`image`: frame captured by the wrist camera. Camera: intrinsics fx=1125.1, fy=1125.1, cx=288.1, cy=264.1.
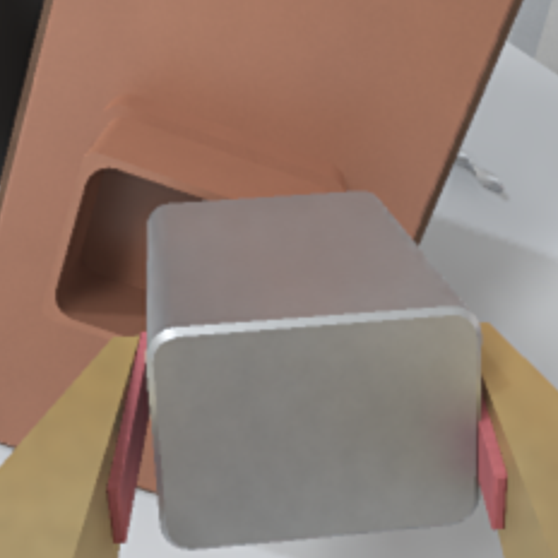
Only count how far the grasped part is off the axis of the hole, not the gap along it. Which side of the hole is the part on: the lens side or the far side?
the lens side
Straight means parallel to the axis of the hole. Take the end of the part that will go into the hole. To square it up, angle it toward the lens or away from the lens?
Toward the lens
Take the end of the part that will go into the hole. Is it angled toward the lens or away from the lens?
Away from the lens
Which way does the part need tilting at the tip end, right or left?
Right
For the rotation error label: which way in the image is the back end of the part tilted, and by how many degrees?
Right, 8°
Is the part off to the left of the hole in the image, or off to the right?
It's off to the right.
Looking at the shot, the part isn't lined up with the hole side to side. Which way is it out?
Right
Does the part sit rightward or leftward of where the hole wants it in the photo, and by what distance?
Rightward, 12.8 mm
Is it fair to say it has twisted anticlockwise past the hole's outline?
Yes
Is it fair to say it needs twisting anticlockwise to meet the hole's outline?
No
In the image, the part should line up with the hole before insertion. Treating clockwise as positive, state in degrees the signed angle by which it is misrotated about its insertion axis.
-21°
